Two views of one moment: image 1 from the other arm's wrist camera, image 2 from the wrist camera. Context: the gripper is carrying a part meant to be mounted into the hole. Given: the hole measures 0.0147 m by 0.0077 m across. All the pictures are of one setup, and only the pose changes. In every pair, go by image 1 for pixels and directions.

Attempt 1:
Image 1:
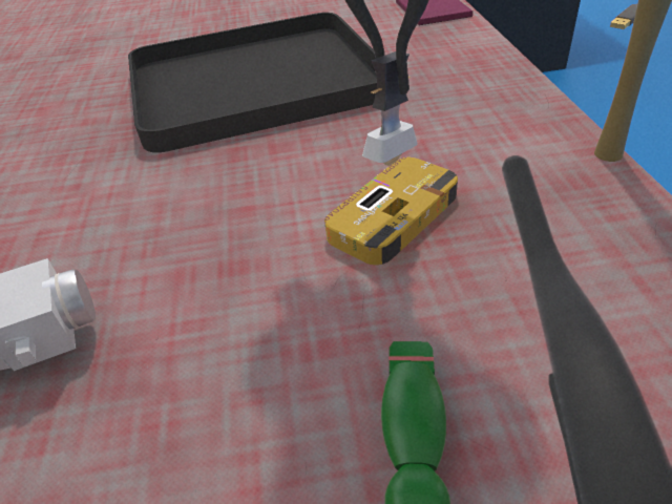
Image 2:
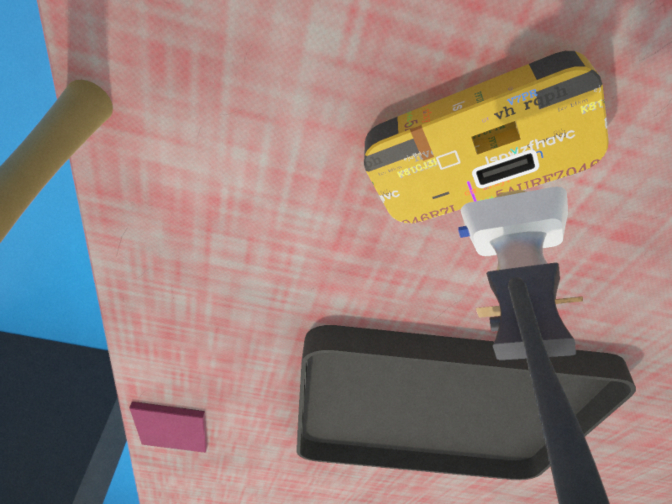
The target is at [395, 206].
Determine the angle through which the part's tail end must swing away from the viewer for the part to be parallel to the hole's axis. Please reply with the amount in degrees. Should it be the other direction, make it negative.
-6
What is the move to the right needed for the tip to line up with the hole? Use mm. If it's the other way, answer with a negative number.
2.6

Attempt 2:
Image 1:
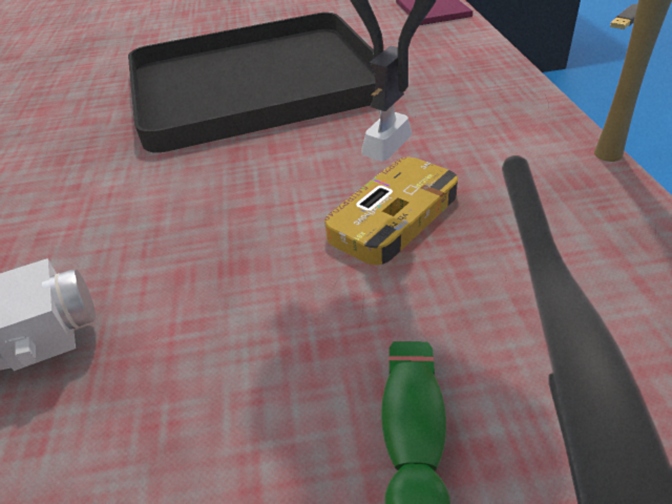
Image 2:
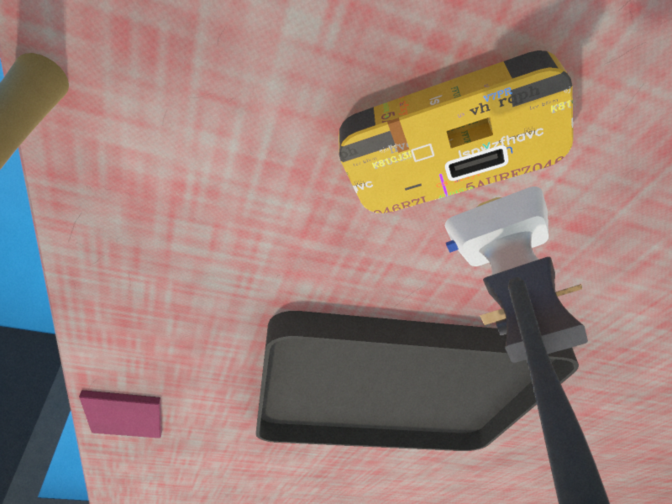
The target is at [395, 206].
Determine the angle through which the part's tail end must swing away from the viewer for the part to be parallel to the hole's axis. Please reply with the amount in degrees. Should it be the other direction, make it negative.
4
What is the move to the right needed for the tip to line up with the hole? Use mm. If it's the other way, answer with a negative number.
4.3

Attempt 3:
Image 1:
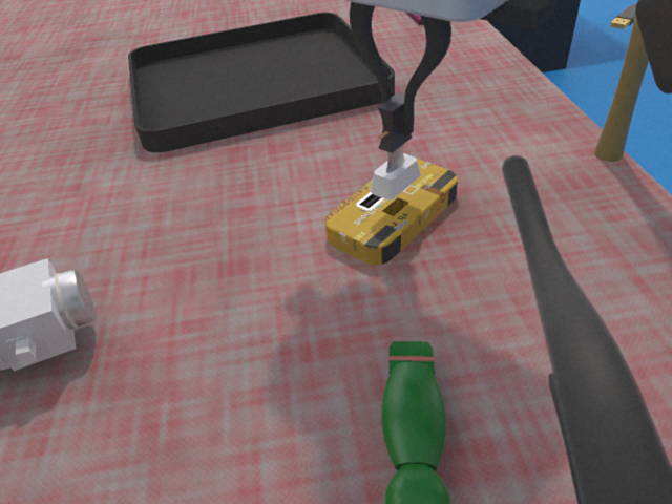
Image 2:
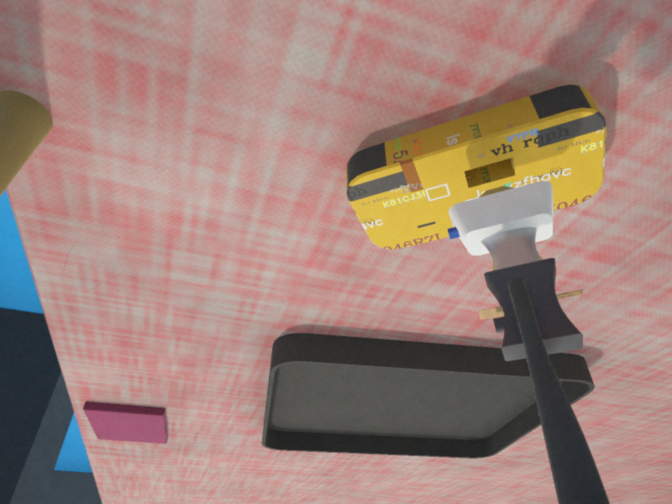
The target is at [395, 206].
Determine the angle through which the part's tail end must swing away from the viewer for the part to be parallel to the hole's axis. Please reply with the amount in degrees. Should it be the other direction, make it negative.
0
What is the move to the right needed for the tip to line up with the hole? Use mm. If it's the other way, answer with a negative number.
0.0

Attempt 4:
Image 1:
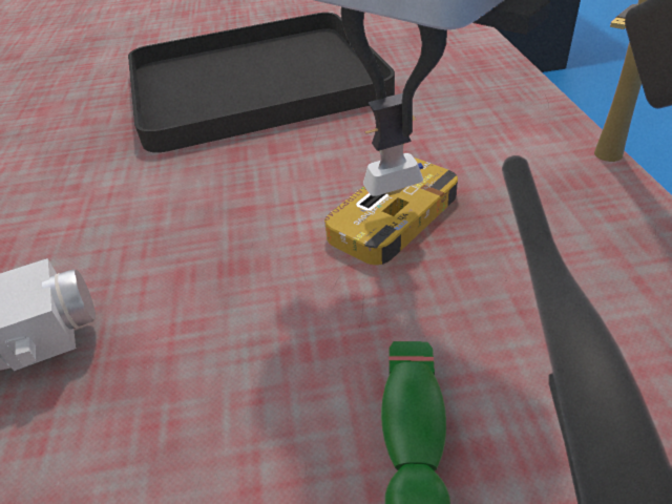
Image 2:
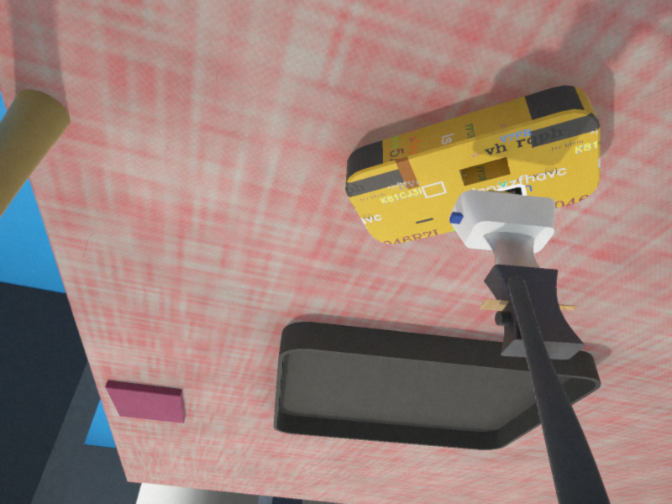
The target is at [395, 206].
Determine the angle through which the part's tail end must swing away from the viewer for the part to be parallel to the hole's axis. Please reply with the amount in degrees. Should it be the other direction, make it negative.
3
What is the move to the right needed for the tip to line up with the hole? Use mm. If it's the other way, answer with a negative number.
1.0

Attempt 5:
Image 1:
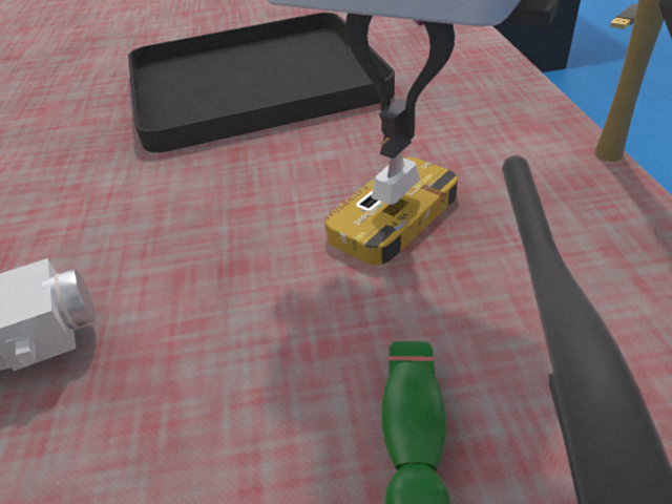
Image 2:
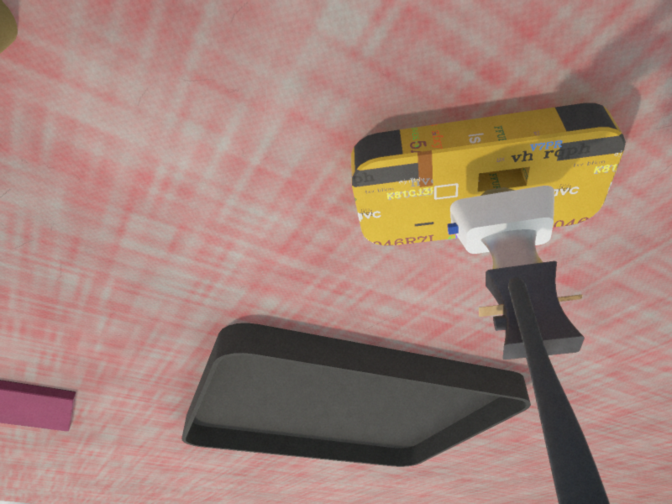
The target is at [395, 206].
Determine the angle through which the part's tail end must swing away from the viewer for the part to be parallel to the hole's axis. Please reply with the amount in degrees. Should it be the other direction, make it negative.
0
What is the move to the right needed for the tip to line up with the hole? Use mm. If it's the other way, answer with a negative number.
-0.1
